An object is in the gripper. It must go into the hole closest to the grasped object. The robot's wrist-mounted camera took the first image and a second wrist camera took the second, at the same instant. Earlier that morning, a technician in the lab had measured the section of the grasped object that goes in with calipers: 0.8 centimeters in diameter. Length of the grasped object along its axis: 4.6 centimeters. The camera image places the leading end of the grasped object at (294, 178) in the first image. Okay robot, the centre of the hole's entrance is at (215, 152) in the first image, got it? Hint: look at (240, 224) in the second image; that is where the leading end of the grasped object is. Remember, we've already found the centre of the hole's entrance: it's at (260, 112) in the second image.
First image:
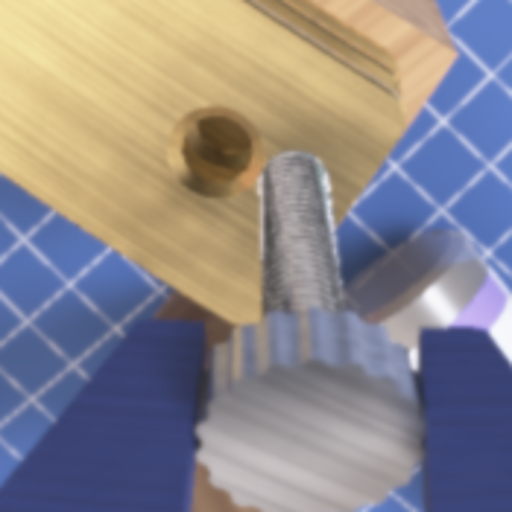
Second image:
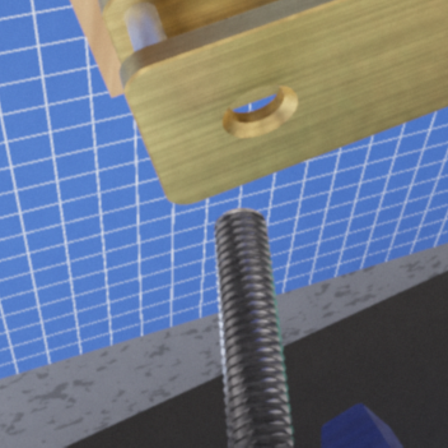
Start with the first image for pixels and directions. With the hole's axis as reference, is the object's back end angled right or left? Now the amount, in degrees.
Right, 9°

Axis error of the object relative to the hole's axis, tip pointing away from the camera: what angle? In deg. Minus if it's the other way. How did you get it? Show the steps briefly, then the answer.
Tip at (294, 178)
30 mm back along its center line: (304, 334)
If it were straight, that would be at (276, 265)
The difference has a component of 62.5 px away from the camera
At about 9.76 px/mm, that's 62.5 / 9.76 = 6.4 mm
Its back end leans asin(6.4 / 30) = 12° that way, so its tip points towards the camera
Answer: -12

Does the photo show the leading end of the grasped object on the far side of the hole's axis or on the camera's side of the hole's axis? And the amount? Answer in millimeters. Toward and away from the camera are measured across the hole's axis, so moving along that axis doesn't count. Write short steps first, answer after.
The first image: tip at (294, 178), hole at (215, 152)
The second image: tip at (240, 224), hole at (260, 112)
Let g be the gap along the axis, d the offset away from the first image's camera, and s the offset to the right in the first image
s ≈ 9.8 mm
In the first image it looks -0.9 mm out along the axis: 0.28 g + 0.96 d - 0.1 s = -0.9
In the second image it looks 13.7 mm out along the axis: 0.83 g - 0.55 d + 0.09 s = 13.7
Solving: g = 13.0 mm, d = -3.7 mm
Answer: Camera's side, 3.7 mm

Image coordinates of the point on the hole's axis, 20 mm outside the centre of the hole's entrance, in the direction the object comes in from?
(194, 197)

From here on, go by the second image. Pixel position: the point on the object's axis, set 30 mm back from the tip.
(260, 433)

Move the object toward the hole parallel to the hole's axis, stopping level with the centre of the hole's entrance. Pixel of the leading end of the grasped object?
(214, 152)

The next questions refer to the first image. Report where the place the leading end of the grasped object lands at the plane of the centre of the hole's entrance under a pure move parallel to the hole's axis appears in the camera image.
(299, 150)

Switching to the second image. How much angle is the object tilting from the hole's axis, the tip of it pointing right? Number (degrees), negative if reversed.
11

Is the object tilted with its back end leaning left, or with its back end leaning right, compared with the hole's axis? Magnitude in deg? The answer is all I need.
Left, 11°
